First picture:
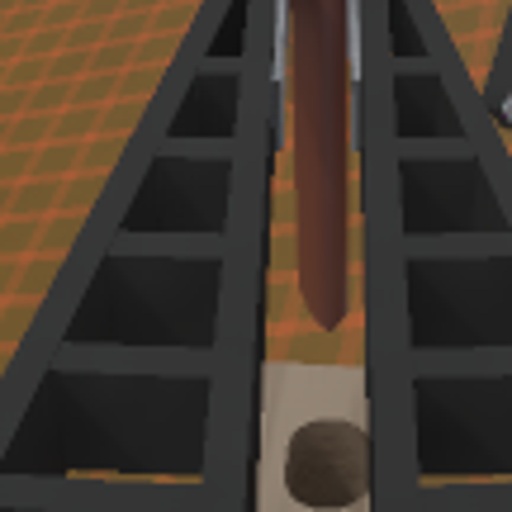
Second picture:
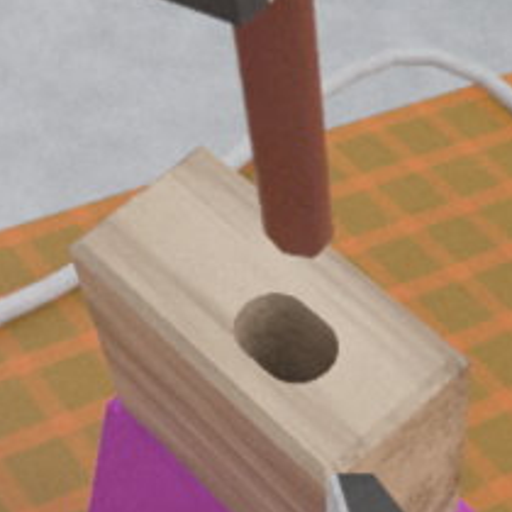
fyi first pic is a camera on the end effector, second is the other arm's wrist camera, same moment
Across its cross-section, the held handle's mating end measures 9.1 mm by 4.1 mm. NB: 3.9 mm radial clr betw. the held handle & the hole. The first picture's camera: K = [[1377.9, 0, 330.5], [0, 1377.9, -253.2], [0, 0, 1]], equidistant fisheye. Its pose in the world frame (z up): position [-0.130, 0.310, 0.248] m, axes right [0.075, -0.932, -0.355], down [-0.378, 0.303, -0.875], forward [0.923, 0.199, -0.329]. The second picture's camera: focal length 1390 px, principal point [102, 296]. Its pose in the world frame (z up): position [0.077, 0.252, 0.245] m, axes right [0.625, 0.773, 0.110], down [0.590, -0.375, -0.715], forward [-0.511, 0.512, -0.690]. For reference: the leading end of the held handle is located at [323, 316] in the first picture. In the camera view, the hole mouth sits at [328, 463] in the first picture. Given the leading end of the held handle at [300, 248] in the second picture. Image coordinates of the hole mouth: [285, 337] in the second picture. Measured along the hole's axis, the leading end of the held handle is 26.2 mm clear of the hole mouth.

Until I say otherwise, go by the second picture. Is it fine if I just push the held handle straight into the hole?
Not yet. Roll the held handle 34° clockwise, as seen from its tail end. Move the held handle 3.3 mm to the left. Then push it straight in.
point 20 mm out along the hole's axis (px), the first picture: [328, 371]
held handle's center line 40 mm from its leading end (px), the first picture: [320, 77]
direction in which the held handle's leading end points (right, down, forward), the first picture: [0.01, 0.92, 0.40]
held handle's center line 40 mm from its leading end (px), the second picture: [274, 30]
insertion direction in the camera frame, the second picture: [0.17, 0.53, 0.83]
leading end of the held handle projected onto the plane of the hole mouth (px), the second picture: [310, 350]
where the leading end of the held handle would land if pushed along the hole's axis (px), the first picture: [323, 440]

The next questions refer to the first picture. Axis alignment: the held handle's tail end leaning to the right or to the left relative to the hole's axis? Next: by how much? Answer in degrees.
0°
